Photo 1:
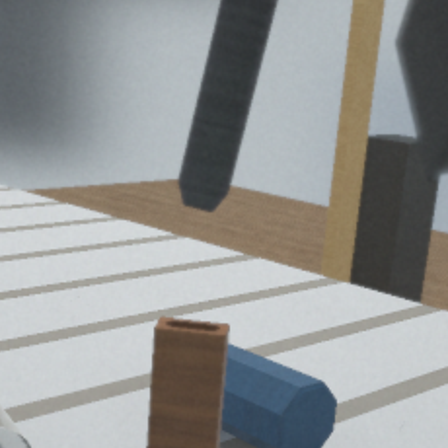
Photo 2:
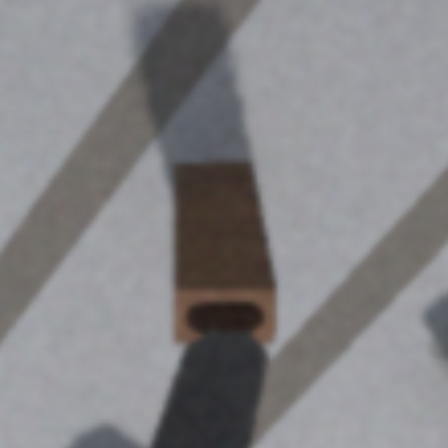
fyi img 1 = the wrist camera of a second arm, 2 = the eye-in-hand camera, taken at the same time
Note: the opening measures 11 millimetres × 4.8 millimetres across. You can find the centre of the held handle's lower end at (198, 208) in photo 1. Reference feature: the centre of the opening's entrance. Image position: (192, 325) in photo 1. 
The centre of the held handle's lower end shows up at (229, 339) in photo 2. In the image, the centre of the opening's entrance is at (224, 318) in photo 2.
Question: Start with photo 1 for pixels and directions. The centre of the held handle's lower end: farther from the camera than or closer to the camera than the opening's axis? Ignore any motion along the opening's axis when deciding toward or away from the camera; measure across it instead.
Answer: Closer
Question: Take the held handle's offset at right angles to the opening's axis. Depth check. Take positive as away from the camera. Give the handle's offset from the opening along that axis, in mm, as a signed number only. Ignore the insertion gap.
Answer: -9.5
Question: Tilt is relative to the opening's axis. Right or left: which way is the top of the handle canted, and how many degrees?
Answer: Right, 10 degrees
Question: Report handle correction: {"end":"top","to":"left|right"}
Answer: {"end":"top","to":"left"}
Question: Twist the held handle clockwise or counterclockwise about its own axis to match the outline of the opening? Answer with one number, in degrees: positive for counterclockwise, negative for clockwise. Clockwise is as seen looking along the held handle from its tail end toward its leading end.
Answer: -2
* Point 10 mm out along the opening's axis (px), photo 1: (196, 277)
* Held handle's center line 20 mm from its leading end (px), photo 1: (225, 98)
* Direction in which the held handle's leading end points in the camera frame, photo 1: [-0.23, 0.92, 0.32]
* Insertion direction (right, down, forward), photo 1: [-0.07, 0.95, 0.32]
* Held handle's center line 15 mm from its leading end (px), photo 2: (211, 407)
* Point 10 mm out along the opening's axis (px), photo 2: (227, 351)
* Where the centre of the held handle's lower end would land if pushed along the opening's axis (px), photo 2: (222, 252)
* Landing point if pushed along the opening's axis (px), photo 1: (188, 340)
